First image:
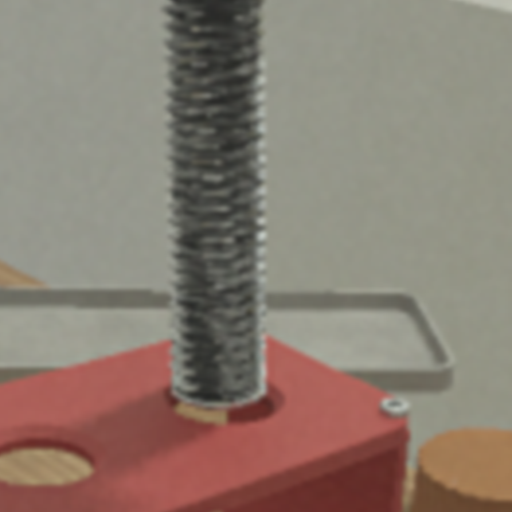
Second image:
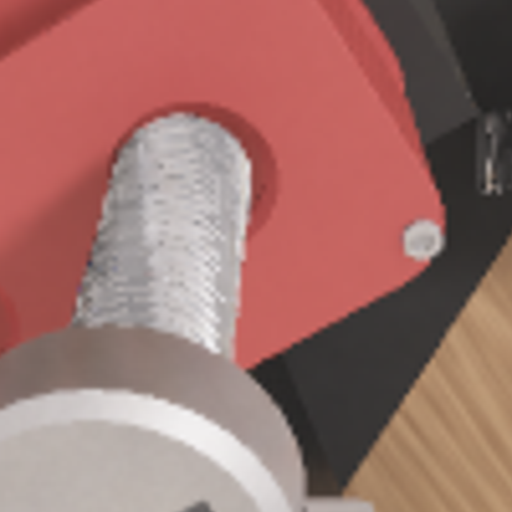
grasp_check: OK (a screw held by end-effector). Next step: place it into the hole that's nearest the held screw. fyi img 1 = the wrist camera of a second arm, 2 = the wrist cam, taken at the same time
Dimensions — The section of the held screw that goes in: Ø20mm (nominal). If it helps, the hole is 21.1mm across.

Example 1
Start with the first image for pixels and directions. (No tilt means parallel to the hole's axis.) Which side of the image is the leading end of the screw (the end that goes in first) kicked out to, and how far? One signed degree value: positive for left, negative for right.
-4°
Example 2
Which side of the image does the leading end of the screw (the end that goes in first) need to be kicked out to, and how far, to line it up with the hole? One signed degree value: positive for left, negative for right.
4°
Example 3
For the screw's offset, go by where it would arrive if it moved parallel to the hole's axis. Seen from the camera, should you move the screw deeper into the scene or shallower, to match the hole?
Shallower
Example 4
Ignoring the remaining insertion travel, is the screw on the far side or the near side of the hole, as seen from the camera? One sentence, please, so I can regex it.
It is on the far side.
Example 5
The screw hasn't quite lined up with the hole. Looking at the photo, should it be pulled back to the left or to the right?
It should be pulled back to the right.
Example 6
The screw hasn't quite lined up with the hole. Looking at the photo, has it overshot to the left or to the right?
It has overshot to the left.
